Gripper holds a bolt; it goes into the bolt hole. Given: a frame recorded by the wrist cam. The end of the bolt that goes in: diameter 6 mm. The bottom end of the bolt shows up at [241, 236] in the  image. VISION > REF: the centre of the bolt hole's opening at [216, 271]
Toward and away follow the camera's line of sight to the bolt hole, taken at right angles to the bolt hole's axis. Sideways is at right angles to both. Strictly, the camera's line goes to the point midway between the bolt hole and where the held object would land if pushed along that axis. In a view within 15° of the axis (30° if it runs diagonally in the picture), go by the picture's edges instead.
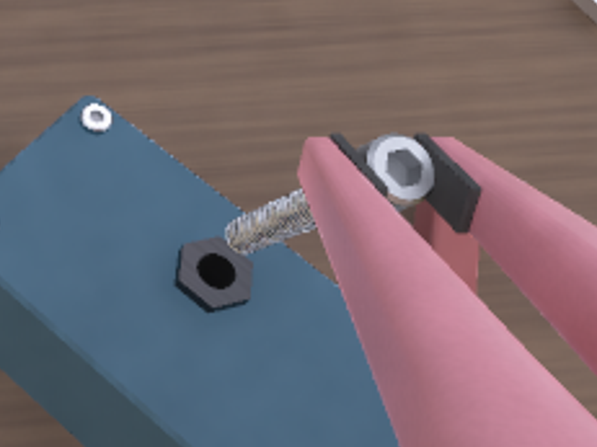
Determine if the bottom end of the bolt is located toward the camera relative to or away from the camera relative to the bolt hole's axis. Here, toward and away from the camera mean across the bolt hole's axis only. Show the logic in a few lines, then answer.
Tip at [241, 236], bolt hole at [216, 271]
Gap along the axis ≈ 15.7 mm
Pushed straight in, it lands at [207, 278]
Its miss has a component of 11.3 px toward the camera
Scale that way ≈ 4.87 px/mm
Offset = 11.3 / 4.87 = 2.3 mm
So: Toward
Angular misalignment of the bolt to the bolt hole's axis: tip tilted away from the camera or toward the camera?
Away
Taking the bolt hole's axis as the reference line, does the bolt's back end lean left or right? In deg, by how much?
Right, 14 degrees
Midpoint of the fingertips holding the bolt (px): [371, 153]
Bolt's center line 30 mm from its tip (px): [355, 188]
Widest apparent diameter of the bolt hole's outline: 42 px
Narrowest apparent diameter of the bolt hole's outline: 33 px
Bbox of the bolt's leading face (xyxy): [224, 218, 258, 254]
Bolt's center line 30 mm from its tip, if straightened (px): [325, 134]
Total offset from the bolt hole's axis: 2.4 mm
